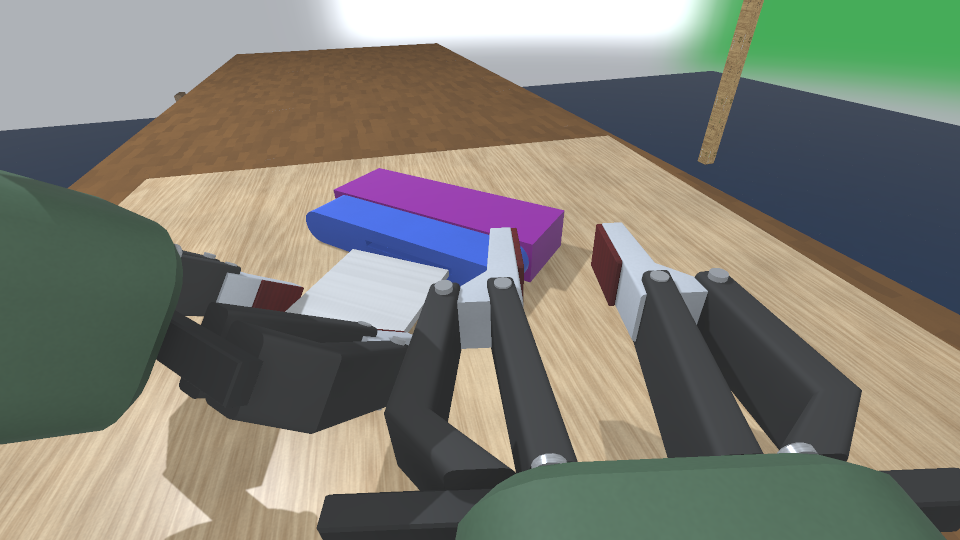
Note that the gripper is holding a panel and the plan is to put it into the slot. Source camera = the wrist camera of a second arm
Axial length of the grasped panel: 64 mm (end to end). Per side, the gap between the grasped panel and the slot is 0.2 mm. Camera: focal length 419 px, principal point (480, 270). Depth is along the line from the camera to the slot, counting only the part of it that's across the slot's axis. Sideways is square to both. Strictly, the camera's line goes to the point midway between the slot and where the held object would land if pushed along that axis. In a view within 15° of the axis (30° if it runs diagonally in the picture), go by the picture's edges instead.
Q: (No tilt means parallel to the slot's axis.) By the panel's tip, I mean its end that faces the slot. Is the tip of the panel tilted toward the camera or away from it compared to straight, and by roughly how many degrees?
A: Away from the camera, 3.6°
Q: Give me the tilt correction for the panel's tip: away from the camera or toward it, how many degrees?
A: Toward the camera, 3.6°
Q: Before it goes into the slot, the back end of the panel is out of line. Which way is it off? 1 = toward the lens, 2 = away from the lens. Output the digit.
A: 1
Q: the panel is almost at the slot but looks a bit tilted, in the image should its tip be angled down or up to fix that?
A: its tip should be angled down.
